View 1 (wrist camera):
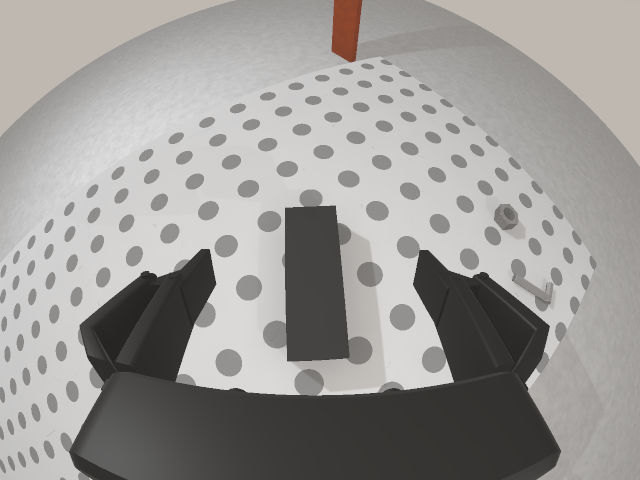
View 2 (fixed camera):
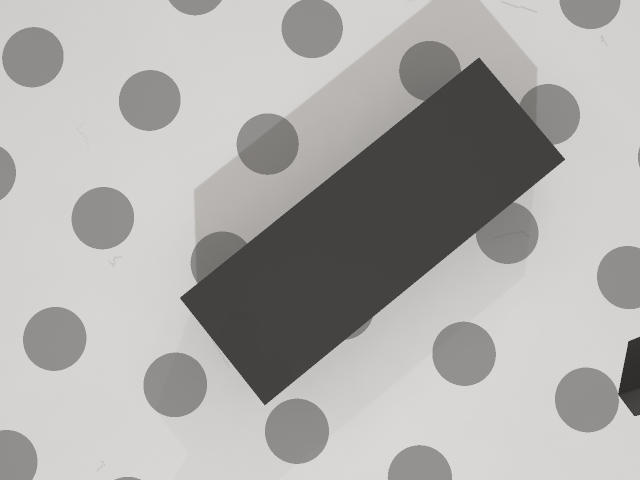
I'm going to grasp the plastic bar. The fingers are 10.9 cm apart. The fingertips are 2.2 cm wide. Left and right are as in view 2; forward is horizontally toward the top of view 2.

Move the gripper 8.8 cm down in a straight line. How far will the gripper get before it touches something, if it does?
About 8.0 cm
